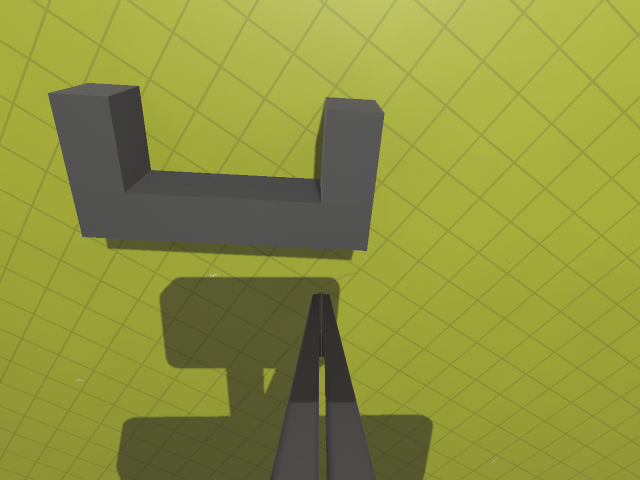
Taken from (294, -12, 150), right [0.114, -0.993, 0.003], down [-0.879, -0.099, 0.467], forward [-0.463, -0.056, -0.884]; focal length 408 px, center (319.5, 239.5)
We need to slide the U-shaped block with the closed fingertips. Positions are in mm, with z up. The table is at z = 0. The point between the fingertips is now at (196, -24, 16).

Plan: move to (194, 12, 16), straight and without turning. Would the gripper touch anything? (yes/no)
no

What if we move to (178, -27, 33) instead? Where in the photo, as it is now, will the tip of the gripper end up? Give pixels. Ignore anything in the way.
(324, 364)
